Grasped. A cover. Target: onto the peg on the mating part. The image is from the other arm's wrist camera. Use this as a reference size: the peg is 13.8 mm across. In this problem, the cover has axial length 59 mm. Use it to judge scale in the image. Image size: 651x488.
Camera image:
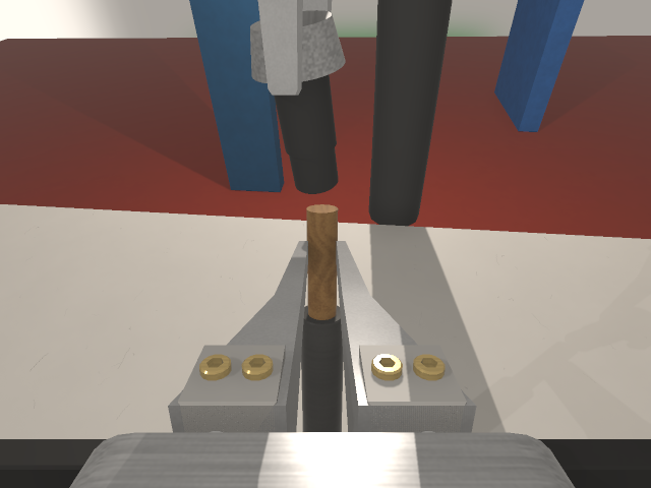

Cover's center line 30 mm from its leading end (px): (305, 111)

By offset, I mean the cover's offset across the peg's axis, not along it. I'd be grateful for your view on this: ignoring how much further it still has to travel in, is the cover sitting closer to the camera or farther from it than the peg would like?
closer

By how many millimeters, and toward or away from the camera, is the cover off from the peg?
3.3 mm toward the camera.
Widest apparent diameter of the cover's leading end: 43 px
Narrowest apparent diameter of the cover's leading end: 23 px
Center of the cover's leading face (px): (316, 182)
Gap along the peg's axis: 12.2 mm

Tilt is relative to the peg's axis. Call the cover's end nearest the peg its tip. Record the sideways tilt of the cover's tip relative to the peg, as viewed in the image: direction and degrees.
Right, 8°

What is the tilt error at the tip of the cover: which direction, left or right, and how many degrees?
Right, 8°
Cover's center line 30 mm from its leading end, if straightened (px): (316, 105)
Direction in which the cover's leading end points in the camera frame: [0.13, 0.75, 0.65]
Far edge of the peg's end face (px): (322, 204)
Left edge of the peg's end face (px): (306, 208)
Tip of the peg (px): (322, 208)
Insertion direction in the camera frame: [0.00, 0.93, 0.36]

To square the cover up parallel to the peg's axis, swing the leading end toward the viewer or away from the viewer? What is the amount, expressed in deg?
Toward, 20°

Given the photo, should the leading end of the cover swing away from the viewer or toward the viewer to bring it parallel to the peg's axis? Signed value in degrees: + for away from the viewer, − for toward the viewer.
-20
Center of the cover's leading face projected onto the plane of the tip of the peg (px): (316, 210)
